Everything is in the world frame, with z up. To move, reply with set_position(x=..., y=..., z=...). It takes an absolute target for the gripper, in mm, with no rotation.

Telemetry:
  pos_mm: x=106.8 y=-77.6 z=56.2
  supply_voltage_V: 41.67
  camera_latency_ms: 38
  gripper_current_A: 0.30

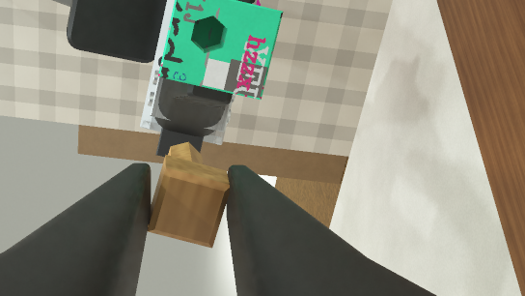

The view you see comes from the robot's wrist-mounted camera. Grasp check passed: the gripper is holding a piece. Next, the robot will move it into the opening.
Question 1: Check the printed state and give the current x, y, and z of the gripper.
x=106.8 y=-77.6 z=56.2
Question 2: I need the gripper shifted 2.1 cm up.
set_position(x=106.8, y=-77.6, z=77.2)
